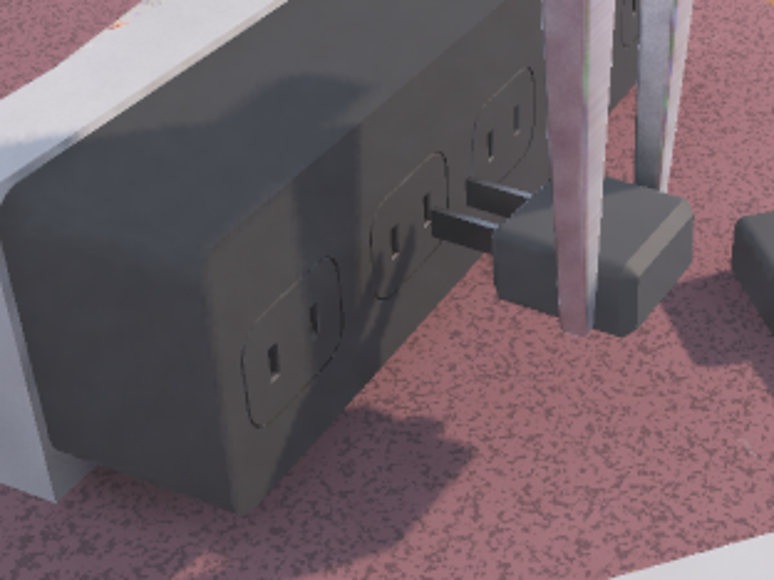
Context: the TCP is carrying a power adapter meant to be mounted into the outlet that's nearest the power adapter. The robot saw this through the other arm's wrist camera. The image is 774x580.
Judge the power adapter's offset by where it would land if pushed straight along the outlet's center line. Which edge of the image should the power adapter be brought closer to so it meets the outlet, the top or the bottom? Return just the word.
bottom
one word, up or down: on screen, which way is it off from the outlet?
up
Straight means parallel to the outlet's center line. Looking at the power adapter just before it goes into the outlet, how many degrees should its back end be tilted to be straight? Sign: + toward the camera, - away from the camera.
-4°
